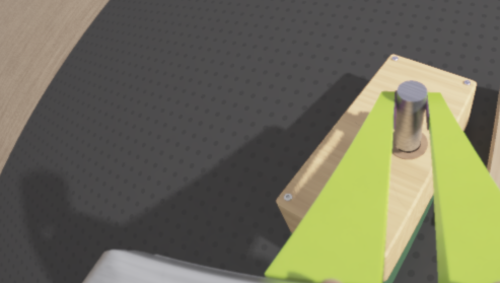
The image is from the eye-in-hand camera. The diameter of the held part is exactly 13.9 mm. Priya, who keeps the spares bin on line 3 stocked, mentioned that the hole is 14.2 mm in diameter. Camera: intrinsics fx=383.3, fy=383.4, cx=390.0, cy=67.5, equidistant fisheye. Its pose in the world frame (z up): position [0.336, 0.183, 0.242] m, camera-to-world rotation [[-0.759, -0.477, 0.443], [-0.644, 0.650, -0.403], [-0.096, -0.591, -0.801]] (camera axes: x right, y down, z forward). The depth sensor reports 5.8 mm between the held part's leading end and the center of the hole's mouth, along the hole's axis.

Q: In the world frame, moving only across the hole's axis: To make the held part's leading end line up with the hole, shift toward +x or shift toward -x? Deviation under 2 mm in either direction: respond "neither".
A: neither
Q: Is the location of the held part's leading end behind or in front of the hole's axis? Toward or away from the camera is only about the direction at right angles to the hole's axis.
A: in front
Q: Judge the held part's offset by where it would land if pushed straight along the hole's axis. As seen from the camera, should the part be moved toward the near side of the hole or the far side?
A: far
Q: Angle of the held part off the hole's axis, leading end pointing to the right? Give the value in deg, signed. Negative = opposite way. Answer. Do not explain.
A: -1
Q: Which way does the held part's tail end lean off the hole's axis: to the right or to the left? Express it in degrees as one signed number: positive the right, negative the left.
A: 1
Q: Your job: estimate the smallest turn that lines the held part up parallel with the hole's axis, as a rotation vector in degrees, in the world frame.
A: [-1, 1, 0]
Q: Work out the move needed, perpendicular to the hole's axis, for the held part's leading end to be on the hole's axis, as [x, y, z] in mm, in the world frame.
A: [1.5, -2.8, -0.7]
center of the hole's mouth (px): [408, 142]
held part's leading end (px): [407, 140]
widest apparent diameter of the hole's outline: 26 px
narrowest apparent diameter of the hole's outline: 21 px
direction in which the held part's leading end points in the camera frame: [-0.03, 0.75, 0.66]
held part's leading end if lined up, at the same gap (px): [408, 135]
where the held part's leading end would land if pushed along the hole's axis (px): [406, 147]
